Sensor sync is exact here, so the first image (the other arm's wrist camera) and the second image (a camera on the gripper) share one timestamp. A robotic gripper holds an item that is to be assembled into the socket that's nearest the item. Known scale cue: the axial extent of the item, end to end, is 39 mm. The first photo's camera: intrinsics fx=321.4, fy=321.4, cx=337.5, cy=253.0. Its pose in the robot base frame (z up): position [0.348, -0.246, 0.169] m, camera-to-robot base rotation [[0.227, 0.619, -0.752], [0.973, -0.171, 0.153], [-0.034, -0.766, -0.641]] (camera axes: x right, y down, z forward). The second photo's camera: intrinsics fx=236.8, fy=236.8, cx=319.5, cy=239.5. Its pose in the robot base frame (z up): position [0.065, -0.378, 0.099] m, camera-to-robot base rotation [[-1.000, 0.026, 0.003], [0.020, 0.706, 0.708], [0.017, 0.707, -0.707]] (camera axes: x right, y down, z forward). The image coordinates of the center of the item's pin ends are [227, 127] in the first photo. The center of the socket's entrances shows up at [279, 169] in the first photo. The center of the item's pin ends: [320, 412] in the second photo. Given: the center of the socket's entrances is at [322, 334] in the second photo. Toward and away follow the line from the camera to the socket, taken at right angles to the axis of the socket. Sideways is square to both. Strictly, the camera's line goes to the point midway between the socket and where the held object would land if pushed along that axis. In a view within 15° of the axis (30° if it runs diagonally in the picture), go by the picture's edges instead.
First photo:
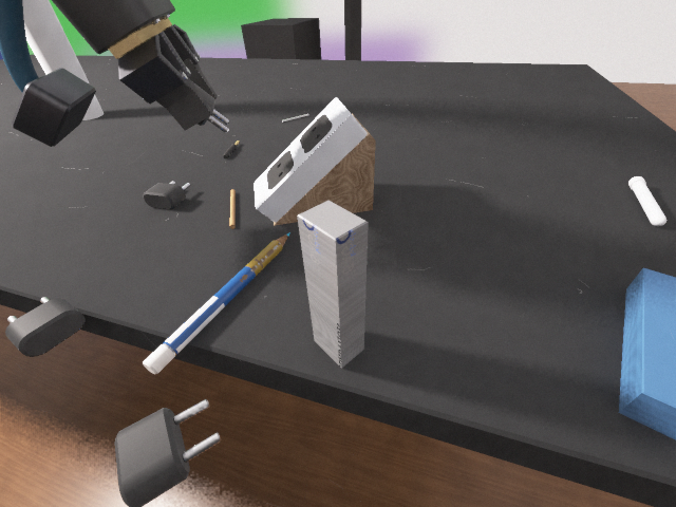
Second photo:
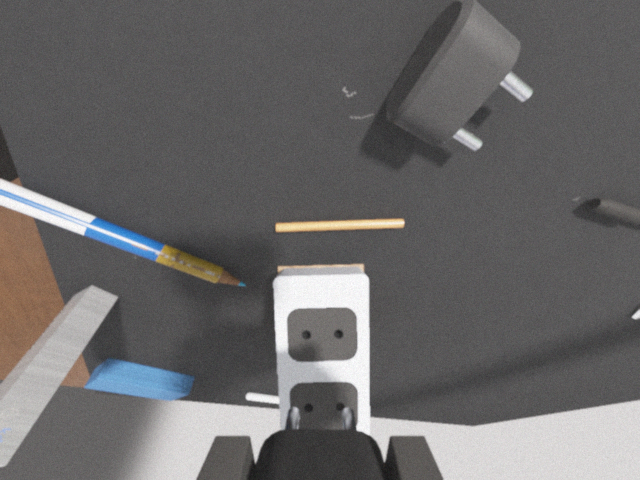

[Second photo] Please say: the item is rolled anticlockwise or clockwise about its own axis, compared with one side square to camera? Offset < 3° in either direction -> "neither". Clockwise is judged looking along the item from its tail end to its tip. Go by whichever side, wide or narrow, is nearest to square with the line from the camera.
neither

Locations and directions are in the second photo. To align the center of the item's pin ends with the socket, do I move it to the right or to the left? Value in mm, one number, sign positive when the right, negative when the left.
1

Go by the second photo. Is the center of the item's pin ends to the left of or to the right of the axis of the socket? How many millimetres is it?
1 mm left

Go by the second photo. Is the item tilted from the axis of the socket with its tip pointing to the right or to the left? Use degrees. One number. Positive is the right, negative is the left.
1

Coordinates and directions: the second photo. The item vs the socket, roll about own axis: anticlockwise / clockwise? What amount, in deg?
2° clockwise
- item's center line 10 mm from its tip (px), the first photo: [216, 118]
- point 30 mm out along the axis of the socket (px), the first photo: [253, 147]
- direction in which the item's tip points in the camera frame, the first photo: [0.69, 0.43, 0.58]
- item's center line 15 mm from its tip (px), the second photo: [320, 451]
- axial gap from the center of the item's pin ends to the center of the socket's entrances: 56 mm
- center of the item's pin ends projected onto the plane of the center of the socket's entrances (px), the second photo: [320, 334]
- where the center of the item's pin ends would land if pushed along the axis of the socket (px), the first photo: [279, 170]

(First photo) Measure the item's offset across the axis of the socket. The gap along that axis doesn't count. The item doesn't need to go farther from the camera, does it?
Yes, it does.

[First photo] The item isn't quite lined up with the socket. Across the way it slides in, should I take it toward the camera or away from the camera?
away
